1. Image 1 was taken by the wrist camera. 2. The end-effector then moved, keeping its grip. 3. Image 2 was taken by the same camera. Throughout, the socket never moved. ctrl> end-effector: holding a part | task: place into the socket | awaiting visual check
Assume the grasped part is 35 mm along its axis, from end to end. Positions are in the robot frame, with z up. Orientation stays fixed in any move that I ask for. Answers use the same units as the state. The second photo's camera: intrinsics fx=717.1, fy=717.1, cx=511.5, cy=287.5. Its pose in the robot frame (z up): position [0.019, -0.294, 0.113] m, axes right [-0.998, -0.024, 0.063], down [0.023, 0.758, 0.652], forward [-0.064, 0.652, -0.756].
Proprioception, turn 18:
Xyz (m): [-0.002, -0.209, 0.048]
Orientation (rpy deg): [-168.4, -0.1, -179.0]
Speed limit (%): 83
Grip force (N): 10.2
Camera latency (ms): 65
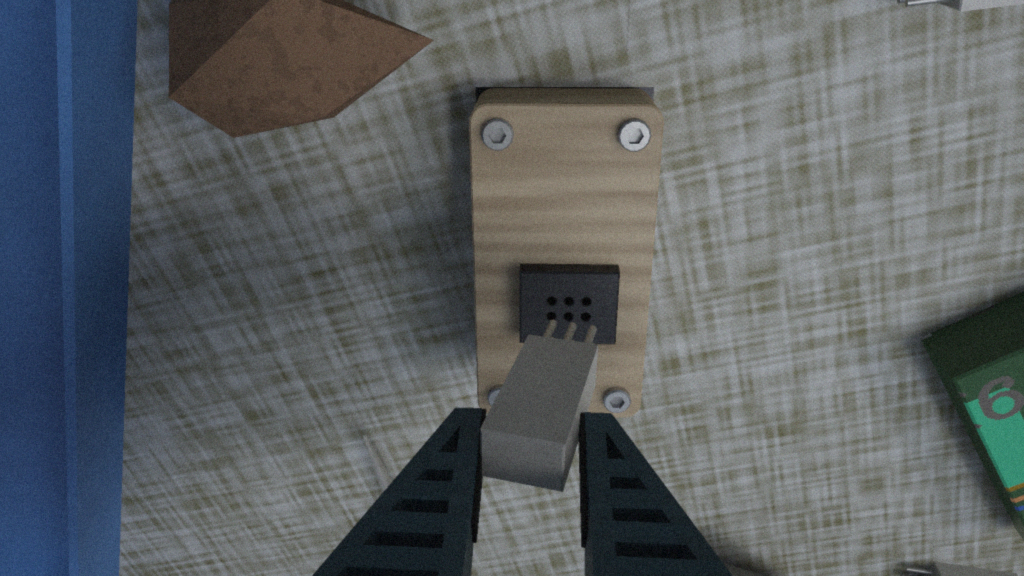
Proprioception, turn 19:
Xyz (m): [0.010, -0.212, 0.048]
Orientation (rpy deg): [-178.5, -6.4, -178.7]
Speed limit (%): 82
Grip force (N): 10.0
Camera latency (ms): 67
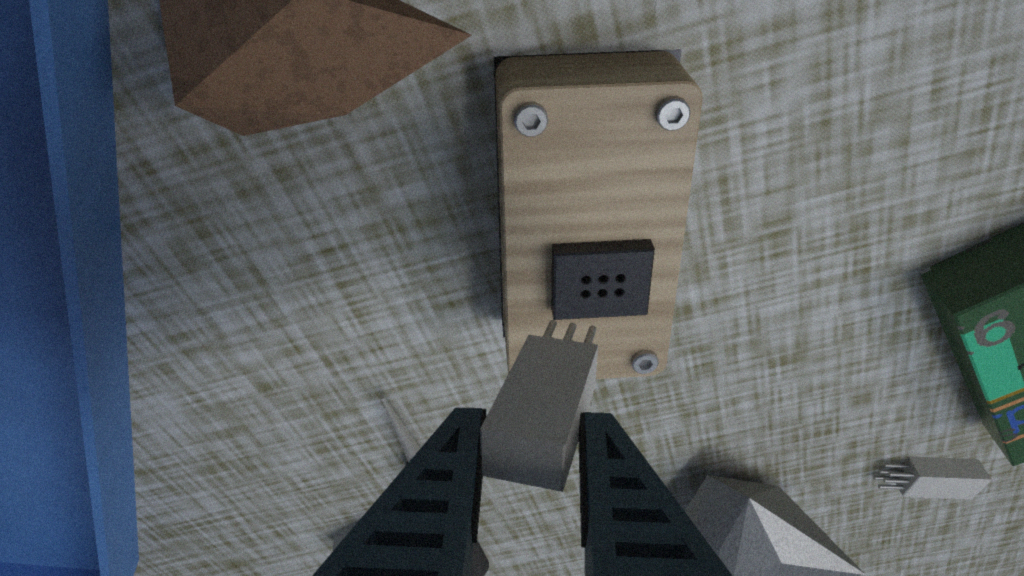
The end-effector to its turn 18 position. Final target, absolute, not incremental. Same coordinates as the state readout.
[-0.002, -0.209, 0.048]
